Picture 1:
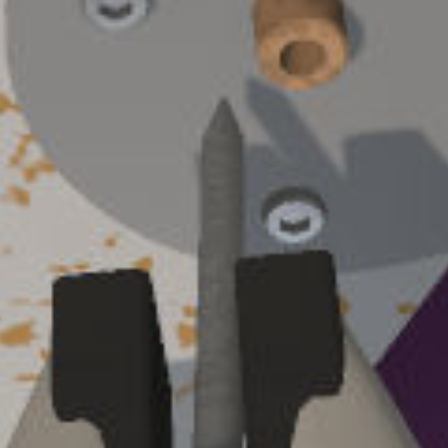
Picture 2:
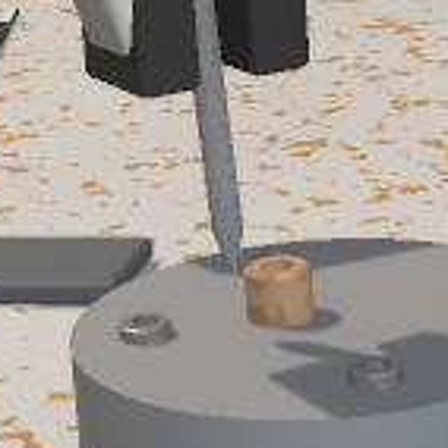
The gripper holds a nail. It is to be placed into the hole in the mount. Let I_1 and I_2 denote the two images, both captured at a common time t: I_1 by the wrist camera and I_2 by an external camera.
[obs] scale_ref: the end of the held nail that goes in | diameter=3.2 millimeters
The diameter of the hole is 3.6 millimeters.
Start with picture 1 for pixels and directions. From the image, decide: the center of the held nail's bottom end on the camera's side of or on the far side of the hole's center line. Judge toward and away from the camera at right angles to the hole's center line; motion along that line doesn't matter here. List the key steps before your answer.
Picture 1: leading end at x=224, y=99, hole at x=303, y=57
Picture 2: leading end at x=233, y=274, hole at x=277, y=265
Let g be the gap along the axis, d the offset away from picture 1's camera, and s the offset to the right in picture 1
s ≈ -6.1 mm
In picture 1 it looks 2.4 mm out along the axis: 0.64 g + 0.77 d + 0.03 s = 2.4
In picture 2 it looks -0.5 mm out along the axis: 0.95 g - 0.29 d + 0.15 s = -0.5
Solving: g = 1.2 mm, d = 2.4 mm
Final answer: far side

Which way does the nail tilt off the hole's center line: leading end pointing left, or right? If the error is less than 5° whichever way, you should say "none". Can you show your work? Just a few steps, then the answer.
Leading end at x=224, y=99
30 mm back along its center line: x=218, y=412
If it were straight, that would be at x=245, y=409
The difference has a component of 27.5 px left
At about 15.82 px/mm, that's 27.5 / 15.82 = 1.7 mm
Its back end leans asin(1.7 / 30) = 3° that way, so its leading end points right
Final answer: none
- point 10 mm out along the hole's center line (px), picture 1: x=314, y=148
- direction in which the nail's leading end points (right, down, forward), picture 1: [0.04, -0.69, 0.72]
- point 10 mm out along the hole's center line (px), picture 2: x=269, y=171
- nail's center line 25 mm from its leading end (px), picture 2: x=201, y=33
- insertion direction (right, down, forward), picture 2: [0.08, 0.98, 0.20]
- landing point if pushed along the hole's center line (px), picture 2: x=234, y=284
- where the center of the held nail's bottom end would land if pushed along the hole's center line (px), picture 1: x=223, y=89
